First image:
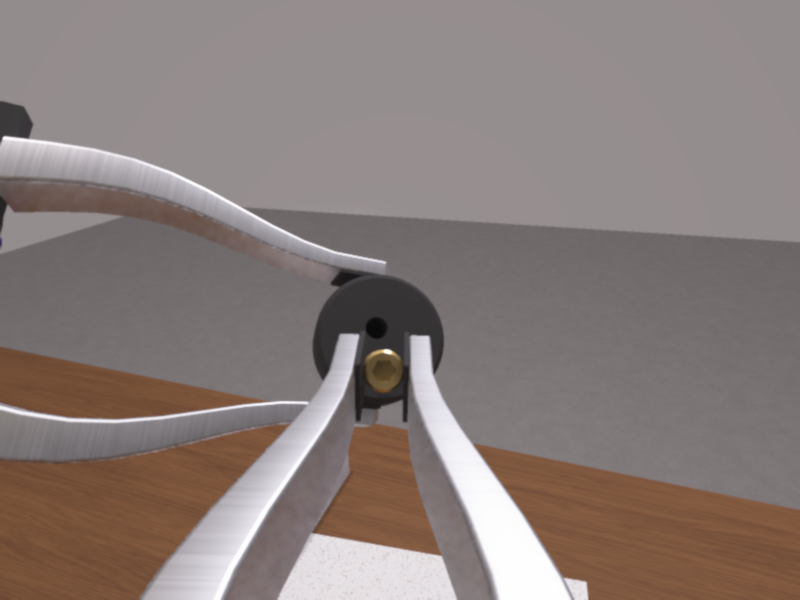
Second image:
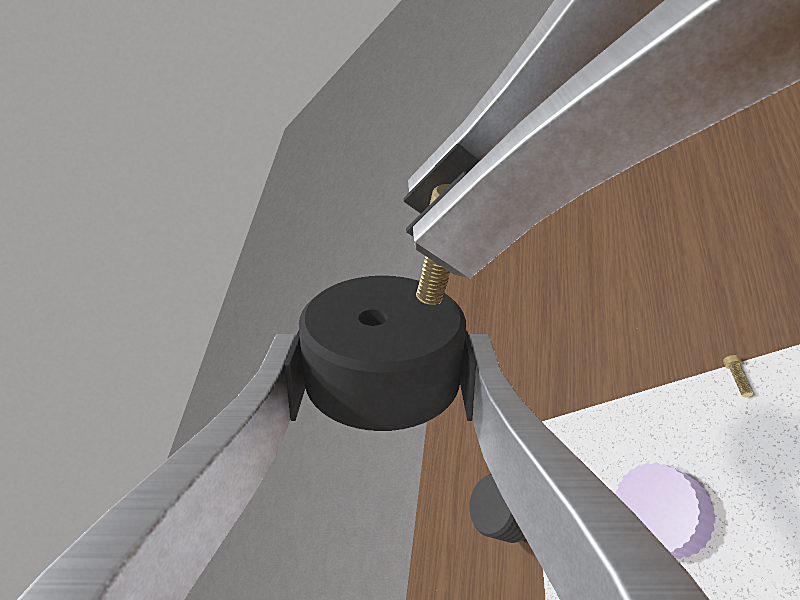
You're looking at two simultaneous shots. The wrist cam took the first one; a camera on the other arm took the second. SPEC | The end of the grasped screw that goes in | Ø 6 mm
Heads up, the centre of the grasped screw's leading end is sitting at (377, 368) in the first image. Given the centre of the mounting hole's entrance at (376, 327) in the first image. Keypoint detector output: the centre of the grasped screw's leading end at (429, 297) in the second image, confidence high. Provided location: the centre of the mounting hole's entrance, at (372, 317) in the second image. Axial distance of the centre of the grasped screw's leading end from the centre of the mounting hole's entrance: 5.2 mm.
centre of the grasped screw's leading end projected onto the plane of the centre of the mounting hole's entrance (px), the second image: (427, 317)
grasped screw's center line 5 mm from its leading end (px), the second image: (434, 278)
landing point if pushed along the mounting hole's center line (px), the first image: (374, 370)
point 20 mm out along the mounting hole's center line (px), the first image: (389, 311)

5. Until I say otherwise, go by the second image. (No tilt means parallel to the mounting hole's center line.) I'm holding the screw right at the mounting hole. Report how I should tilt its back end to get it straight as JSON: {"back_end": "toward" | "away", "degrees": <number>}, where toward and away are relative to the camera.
{"back_end": "away", "degrees": 5}

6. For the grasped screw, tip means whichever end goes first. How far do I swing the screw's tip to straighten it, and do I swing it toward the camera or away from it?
5°, toward the camera
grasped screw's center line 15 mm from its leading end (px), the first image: (381, 369)

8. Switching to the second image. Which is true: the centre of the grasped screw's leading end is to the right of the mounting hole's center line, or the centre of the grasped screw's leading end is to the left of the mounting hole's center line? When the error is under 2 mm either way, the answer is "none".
right

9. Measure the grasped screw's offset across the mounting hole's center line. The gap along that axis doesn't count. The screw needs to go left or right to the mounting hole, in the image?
Left

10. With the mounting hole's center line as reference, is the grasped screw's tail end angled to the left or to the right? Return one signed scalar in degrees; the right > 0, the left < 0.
10

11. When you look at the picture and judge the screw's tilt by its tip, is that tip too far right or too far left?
The tip is too far left.
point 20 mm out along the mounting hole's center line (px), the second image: (372, 234)
